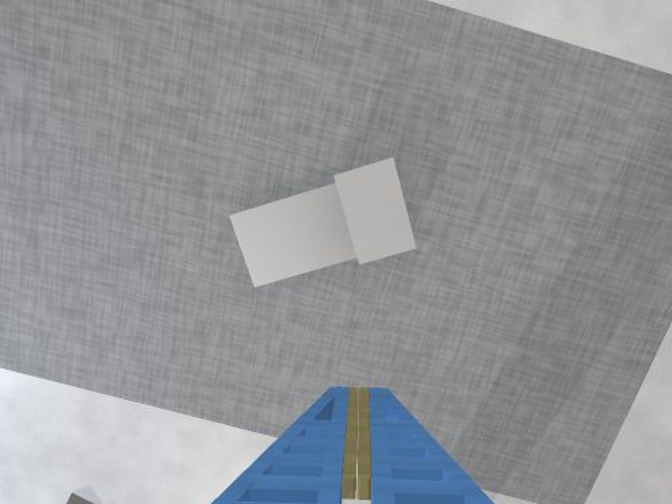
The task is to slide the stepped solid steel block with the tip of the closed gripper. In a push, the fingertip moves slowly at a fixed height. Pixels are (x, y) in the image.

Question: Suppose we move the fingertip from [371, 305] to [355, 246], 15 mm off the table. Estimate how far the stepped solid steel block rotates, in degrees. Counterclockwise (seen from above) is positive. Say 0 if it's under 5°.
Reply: 0
